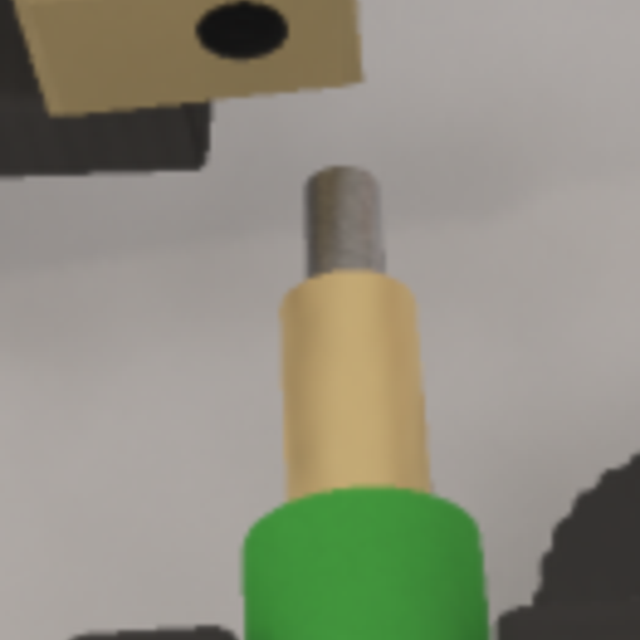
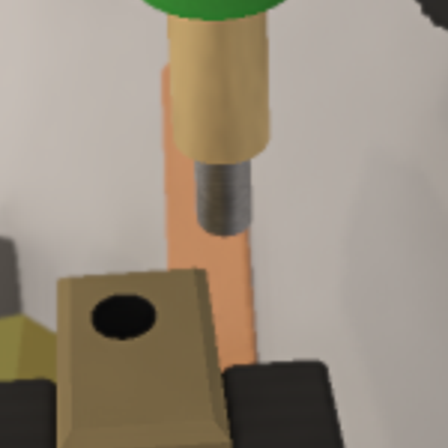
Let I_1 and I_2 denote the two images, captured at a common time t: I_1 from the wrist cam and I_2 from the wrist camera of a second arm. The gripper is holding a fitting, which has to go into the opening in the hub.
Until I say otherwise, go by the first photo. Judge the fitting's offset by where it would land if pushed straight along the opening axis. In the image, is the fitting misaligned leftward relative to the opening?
No
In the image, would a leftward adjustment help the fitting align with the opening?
Yes
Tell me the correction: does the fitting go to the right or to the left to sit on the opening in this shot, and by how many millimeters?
To the left, 6.9 millimeters
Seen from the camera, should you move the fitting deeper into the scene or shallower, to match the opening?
Shallower
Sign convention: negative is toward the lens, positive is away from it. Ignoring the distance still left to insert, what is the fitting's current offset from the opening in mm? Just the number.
10.9
